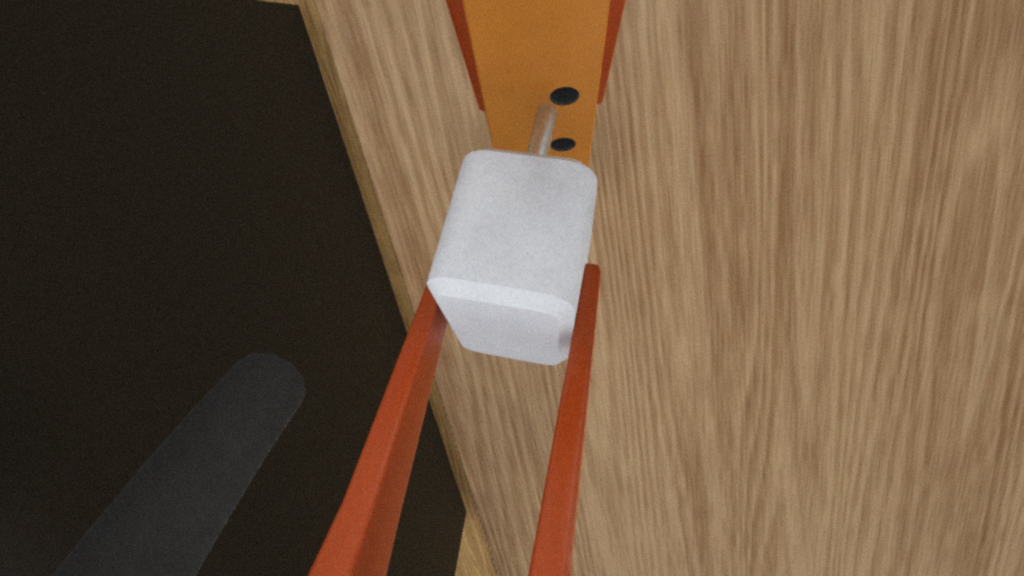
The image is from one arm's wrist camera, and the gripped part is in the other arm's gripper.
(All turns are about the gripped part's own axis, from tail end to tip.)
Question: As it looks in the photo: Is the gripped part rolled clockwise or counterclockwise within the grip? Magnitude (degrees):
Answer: clockwise, 3°
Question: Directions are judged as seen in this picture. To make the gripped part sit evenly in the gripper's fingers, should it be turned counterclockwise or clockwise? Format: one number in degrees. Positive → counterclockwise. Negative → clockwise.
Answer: 3
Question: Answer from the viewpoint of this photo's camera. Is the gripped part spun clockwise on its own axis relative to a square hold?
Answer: yes
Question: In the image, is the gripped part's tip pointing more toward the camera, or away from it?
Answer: away
